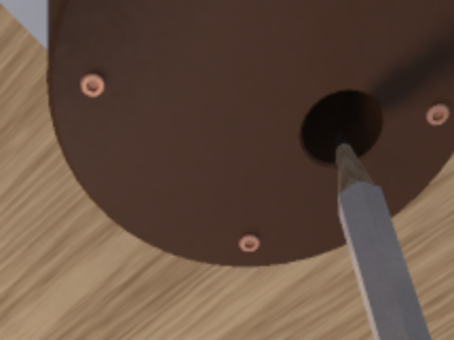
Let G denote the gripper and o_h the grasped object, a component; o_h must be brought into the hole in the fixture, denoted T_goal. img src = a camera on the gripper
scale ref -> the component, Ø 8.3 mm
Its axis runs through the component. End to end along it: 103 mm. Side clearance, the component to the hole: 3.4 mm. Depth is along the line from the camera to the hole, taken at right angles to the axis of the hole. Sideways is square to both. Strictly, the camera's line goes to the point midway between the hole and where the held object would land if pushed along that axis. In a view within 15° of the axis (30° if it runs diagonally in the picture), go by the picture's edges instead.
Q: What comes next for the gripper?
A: It's lined up and straight, so guide it straight in.
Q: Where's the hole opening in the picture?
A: [342, 130]
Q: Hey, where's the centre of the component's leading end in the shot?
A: [338, 133]
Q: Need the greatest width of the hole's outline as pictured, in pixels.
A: 85 px
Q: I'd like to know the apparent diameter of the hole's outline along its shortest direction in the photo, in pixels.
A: 69 px
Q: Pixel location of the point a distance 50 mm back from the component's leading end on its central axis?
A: [397, 323]
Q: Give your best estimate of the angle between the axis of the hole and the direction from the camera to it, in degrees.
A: 35 degrees
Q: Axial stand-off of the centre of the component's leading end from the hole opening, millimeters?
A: 2 mm
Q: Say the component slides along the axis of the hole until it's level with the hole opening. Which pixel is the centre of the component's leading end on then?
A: [337, 127]
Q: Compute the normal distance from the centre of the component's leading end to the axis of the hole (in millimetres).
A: 1 mm
